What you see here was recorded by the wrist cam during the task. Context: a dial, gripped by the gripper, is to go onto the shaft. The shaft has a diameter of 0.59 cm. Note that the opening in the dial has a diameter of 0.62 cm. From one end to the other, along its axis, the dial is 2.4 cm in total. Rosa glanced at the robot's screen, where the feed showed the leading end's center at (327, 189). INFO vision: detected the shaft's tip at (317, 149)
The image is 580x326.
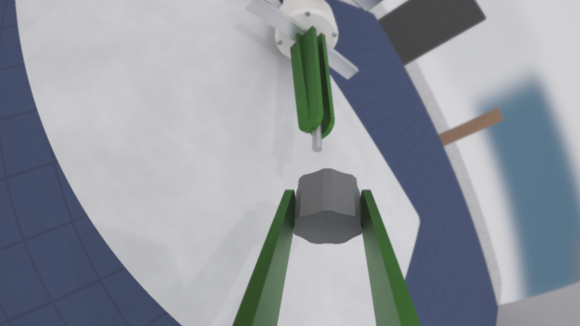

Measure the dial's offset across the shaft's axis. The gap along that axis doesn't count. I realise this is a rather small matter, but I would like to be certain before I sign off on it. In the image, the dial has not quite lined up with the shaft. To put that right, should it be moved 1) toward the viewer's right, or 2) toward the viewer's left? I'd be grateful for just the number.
2
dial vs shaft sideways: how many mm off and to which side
5.0 mm, right
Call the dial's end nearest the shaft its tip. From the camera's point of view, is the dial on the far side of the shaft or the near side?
The near side
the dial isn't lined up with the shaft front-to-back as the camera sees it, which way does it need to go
back, away from the camera
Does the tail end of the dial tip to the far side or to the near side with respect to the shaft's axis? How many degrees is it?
Near side, 8°
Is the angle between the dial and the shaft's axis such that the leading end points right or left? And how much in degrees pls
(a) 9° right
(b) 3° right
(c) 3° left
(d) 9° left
b
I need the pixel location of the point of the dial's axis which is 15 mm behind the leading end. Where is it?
(327, 213)
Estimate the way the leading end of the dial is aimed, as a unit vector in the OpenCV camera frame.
[0.02, -0.62, 0.79]
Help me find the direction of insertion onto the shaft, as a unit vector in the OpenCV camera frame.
[-0.03, -0.71, 0.70]
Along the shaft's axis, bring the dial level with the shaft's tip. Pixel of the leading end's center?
(325, 145)
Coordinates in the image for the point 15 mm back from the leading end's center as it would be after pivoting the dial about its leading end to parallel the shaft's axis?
(329, 215)
